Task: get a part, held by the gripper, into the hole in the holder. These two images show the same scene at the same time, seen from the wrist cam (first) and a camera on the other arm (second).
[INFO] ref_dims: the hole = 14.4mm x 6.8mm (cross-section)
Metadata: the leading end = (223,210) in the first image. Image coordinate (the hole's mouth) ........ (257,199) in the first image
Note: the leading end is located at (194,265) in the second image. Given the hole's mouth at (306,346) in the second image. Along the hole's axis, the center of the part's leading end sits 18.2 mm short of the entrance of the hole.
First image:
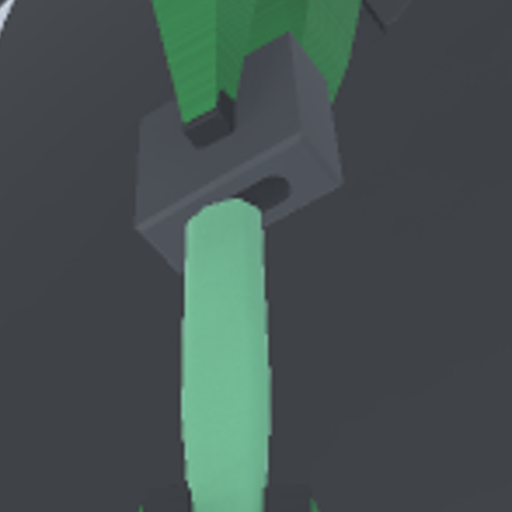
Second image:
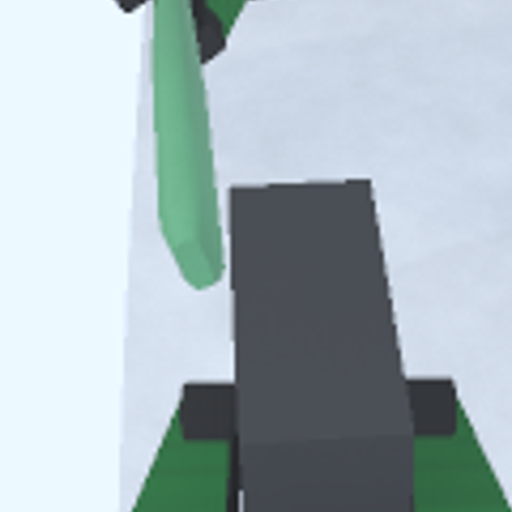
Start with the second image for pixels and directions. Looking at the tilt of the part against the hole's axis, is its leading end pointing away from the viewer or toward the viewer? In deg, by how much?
1° toward
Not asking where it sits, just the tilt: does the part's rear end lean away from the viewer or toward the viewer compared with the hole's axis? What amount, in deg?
1° away
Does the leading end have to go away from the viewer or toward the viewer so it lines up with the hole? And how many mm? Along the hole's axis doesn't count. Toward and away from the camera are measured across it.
0.7 mm toward
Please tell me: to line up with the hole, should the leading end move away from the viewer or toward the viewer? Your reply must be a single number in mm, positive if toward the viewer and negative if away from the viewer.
0.7
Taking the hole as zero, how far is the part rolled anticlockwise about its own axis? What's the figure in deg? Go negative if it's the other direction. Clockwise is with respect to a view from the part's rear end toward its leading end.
-17
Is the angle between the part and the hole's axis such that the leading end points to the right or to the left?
right
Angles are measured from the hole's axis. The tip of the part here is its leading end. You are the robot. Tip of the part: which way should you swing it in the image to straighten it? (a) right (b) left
b
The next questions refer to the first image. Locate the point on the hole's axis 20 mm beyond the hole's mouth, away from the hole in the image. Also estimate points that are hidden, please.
(261,264)
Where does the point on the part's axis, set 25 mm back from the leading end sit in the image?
(224,297)
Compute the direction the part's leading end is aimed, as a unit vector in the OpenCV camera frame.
[-0.07, -0.76, 0.64]
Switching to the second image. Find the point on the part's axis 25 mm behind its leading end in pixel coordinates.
(185,161)
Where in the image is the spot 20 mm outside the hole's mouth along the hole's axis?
(296,246)
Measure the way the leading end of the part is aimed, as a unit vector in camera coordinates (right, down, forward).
[0.17, 0.69, -0.71]
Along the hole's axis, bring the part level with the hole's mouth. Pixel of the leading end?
(195,358)
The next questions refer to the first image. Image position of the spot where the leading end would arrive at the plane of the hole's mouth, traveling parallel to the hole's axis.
(221,152)
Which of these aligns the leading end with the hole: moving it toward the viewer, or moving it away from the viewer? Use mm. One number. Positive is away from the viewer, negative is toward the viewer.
11.5
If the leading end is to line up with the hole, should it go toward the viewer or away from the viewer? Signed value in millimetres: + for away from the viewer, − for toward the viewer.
11.5
